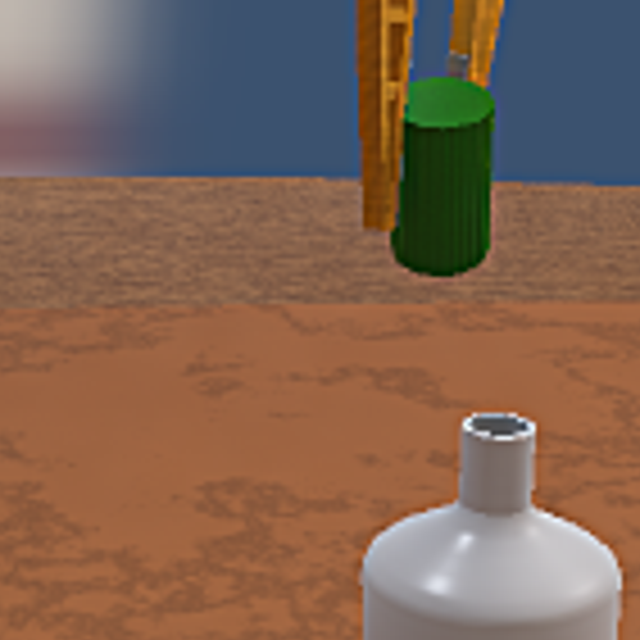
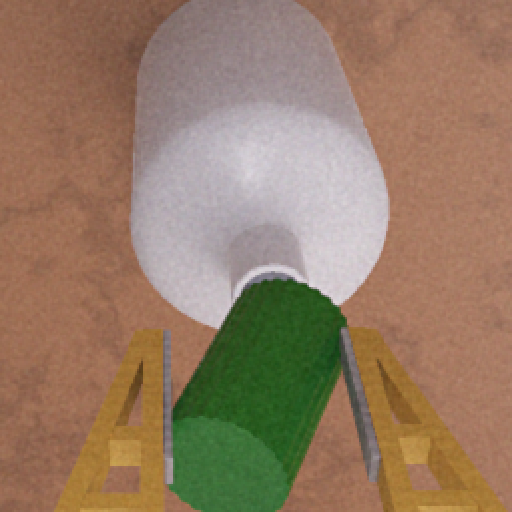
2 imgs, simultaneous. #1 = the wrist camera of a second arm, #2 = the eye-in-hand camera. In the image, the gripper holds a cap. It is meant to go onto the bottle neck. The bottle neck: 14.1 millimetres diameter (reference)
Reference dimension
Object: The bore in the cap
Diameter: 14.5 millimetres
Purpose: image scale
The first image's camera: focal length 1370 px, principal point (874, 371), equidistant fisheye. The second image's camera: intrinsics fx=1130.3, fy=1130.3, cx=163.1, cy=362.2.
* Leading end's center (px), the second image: (290, 329)
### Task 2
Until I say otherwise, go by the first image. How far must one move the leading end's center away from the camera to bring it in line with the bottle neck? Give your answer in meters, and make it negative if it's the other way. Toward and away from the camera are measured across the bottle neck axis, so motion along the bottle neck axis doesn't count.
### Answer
-0.0051
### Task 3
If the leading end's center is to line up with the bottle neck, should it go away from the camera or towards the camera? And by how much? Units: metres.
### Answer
Towards, 0.0051 m
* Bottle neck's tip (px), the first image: (498, 425)
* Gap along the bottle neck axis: 0.0319 m
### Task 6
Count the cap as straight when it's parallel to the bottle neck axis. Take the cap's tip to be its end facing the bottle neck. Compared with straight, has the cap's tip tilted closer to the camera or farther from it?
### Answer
Farther from the camera.
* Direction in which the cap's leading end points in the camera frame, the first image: [-0.19, 0.77, 0.61]
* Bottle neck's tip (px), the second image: (271, 299)
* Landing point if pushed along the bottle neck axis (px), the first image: (431, 412)
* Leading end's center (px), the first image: (440, 248)
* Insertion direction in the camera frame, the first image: [-0.14, 0.95, 0.26]
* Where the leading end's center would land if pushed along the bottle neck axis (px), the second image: (272, 229)
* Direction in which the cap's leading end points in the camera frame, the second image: [0.37, -0.61, 0.70]
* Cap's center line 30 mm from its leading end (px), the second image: (221, 468)
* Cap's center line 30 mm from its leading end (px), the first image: (442, 104)
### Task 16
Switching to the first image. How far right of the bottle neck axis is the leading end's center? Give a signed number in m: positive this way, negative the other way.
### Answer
-0.0130
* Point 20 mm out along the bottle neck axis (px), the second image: (281, 363)
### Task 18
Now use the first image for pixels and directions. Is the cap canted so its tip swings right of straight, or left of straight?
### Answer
Right
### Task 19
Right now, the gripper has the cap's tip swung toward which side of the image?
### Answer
Right
